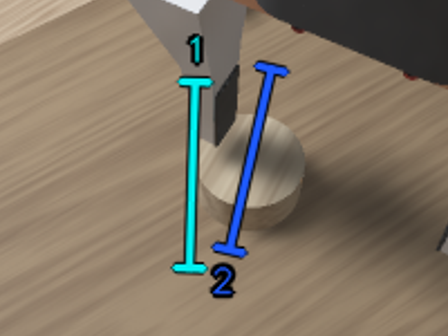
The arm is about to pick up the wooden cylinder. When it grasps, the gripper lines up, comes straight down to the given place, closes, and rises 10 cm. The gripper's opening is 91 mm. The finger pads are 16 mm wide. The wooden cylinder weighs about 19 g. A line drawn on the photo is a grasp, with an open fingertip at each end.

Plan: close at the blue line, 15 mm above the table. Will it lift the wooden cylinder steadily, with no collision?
Yes
